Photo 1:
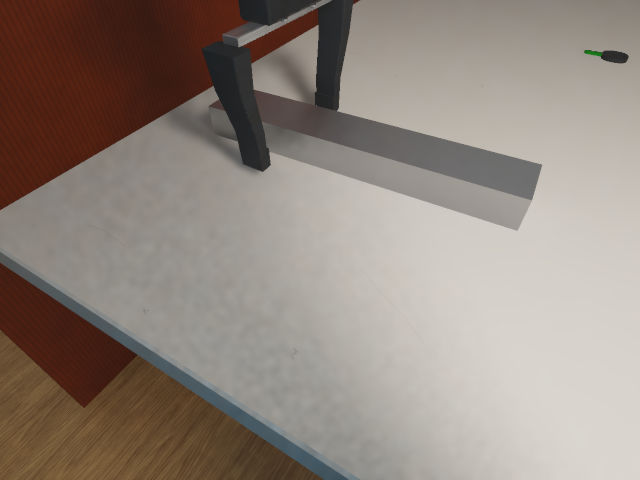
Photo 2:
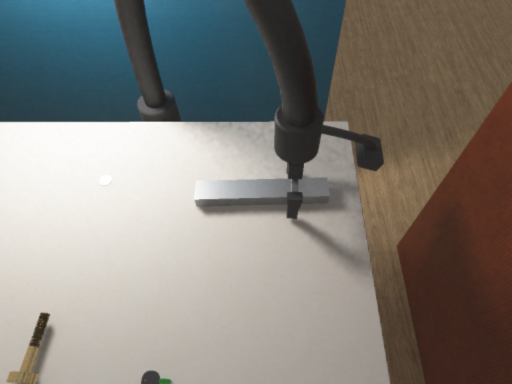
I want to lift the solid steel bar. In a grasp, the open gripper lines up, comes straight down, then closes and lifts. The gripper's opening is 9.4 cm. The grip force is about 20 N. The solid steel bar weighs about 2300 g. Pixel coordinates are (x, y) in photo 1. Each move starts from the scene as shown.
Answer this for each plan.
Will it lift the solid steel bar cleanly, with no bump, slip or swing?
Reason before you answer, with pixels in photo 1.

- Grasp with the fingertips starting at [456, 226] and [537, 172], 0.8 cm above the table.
Way in: clear.
The fingers overlap it by 1.8 cm from their tips.
Width at the pads: 5.3 cm
Once gripped, the pads press on it about 10° from head-on.
Weight: about 2300 g
Center of mass: [357, 147], 11.4 cm horizontally from the middle of where it's gripped
That's more twist than the pads can resist.
Answer: No

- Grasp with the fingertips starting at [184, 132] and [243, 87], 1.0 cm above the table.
Way in: clear.
Between the pads: nothing. They close 0.4 cm to the side of it.
Answer: No
